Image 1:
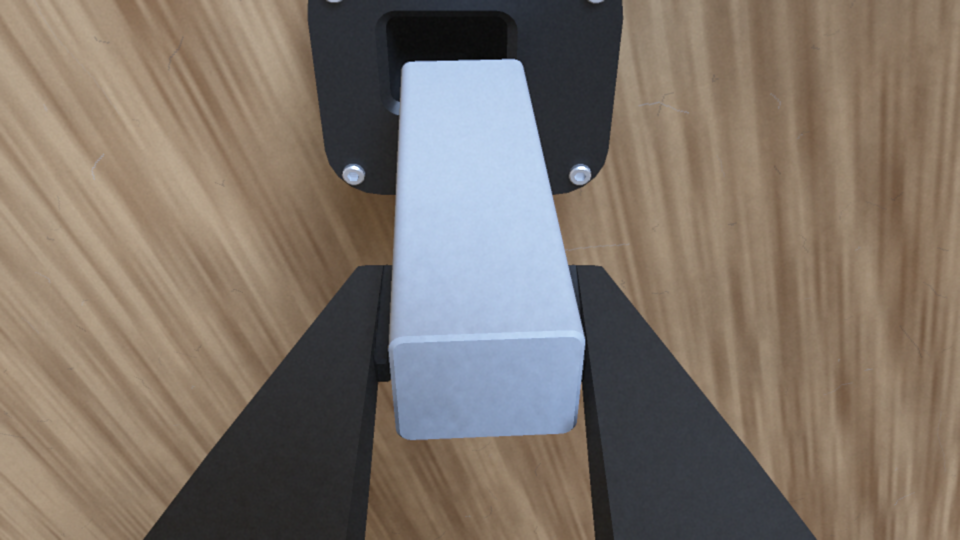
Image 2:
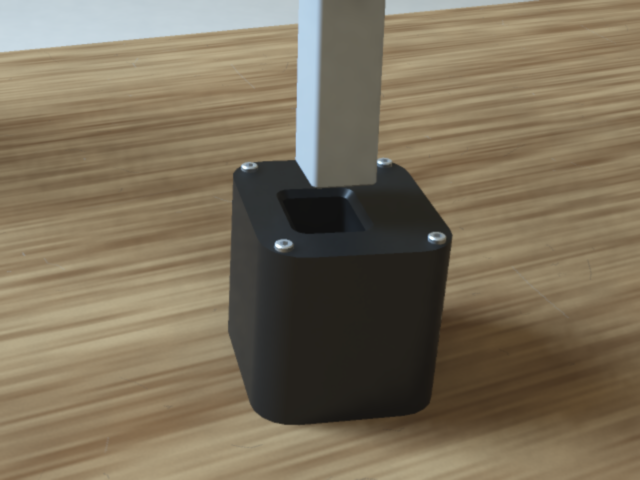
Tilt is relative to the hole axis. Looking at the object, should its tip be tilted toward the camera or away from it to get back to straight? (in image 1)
toward
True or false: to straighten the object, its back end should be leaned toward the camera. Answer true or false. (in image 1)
false
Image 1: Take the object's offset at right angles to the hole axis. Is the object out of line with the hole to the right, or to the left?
right
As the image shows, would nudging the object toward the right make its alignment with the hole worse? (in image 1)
Yes
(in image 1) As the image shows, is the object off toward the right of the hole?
Yes
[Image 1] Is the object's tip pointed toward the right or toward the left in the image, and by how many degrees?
Toward the left, 3.0°
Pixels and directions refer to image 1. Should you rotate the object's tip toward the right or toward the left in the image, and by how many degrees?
Toward the right, 3.0°
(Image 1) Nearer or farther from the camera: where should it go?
nearer
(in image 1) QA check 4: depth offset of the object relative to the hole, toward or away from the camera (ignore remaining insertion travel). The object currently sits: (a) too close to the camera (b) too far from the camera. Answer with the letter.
b
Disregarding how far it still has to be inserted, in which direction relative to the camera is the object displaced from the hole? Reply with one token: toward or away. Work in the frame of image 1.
away
